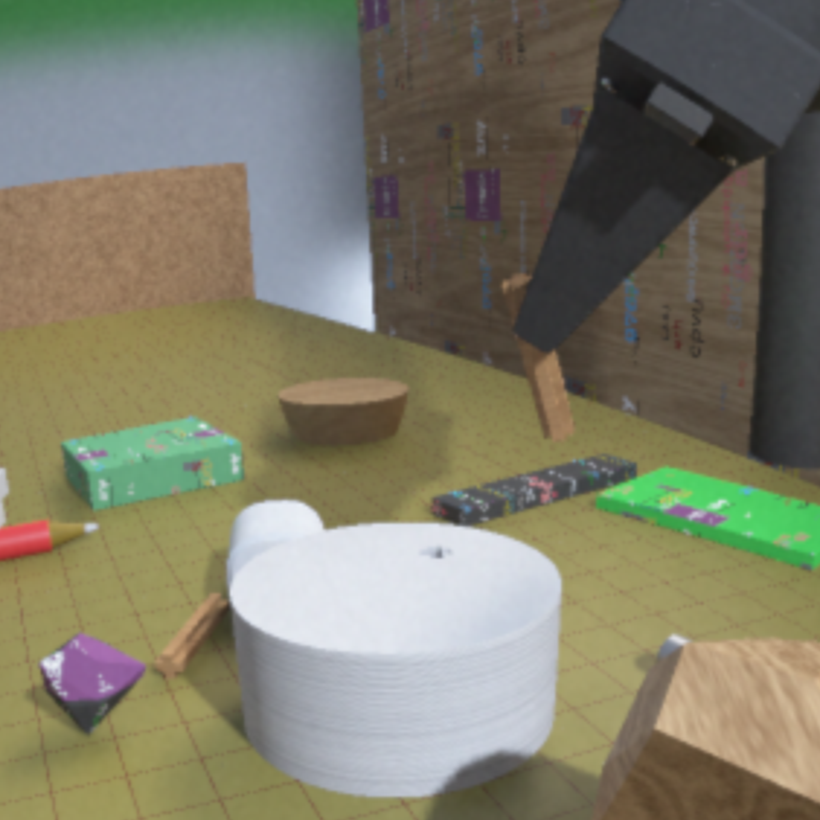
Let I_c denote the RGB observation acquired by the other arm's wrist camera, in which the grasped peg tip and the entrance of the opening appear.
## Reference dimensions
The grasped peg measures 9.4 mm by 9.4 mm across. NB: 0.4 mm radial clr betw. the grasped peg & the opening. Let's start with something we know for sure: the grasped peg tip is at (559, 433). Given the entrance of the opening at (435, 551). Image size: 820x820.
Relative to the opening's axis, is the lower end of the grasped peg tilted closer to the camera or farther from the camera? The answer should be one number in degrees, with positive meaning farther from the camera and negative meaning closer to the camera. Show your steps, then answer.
If it were straight, the grasped peg would be seen about 76° from end-on
It's seen about 60° from end-on
Its back end leans 76 - 60 = 16° closer to the camera, so its lower end points farther from the camera
Final answer: 16
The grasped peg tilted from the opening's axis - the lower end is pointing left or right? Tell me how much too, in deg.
right, 14 degrees
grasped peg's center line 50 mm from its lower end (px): (519, 285)
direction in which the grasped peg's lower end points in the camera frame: [0.34, 0.72, 0.61]
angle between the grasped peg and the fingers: 48 degrees
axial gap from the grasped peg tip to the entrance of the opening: 35.9 mm
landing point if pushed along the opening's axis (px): (556, 543)
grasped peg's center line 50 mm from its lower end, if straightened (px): (560, 270)
